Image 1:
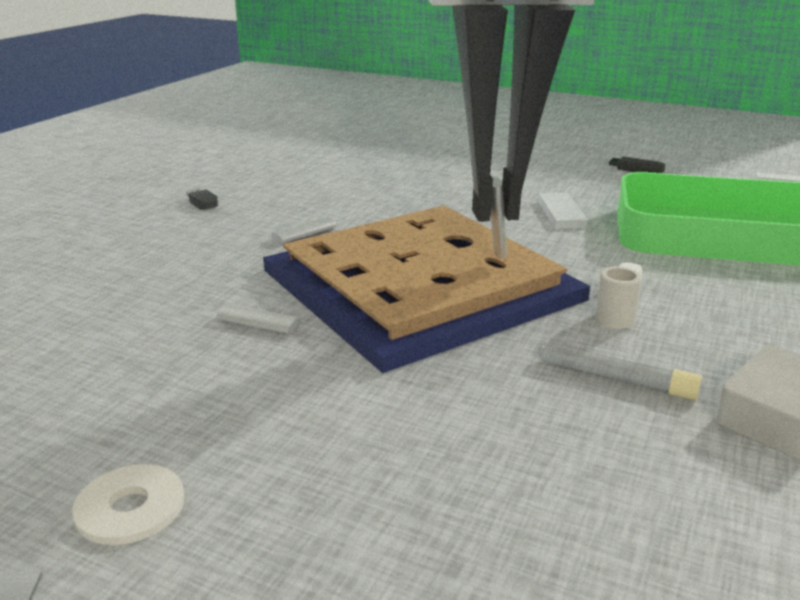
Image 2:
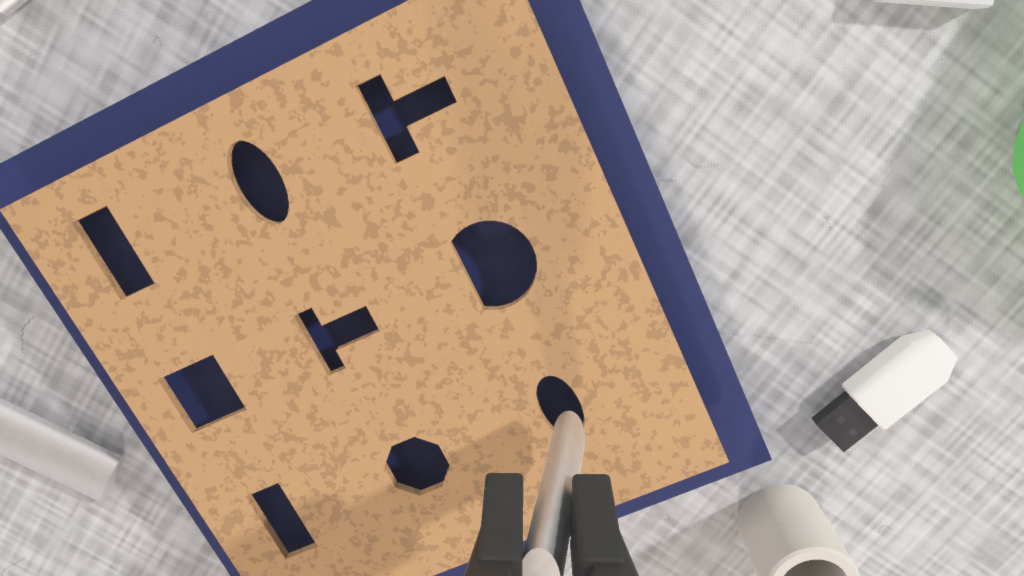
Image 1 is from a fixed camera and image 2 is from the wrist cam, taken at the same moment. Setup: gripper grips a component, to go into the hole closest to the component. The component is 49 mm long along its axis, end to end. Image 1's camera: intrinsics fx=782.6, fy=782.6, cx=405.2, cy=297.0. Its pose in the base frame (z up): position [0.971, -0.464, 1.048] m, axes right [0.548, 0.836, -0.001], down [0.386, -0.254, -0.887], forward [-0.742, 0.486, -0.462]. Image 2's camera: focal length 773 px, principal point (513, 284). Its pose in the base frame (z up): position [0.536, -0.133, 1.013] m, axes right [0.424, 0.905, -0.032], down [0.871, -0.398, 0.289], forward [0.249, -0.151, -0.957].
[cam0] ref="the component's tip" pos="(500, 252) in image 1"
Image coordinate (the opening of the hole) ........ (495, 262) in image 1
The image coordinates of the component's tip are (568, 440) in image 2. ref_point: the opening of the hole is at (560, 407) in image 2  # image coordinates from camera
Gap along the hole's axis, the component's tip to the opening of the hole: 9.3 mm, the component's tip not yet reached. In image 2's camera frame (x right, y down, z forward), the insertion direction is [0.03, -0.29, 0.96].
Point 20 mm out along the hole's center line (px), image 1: (496, 234)
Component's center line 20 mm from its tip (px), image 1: (498, 224)
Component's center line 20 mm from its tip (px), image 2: (558, 489)
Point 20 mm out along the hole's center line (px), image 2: (562, 446)
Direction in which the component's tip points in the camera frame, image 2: [0.18, -0.36, 0.92]
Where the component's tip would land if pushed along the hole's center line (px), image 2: (567, 422)
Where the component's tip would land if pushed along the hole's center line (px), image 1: (499, 265)
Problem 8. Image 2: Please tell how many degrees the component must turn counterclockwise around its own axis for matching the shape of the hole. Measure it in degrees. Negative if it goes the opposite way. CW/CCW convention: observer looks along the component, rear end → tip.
25
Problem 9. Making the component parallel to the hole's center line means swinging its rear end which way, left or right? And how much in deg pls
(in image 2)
9° right
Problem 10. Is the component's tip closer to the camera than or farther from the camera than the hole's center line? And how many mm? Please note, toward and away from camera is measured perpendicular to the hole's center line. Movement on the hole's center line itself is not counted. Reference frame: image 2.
4.3 mm farther
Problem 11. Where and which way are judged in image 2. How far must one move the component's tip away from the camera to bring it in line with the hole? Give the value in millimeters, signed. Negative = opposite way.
-4.3
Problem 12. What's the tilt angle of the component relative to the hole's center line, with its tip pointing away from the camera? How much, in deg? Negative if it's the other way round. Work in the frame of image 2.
-4
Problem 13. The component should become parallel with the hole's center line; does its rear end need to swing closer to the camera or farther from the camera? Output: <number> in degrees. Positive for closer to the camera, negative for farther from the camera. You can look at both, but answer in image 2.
4
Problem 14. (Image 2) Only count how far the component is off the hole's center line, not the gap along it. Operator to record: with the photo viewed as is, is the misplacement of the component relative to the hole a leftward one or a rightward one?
Rightward
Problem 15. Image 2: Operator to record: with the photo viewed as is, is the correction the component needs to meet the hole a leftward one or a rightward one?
Leftward
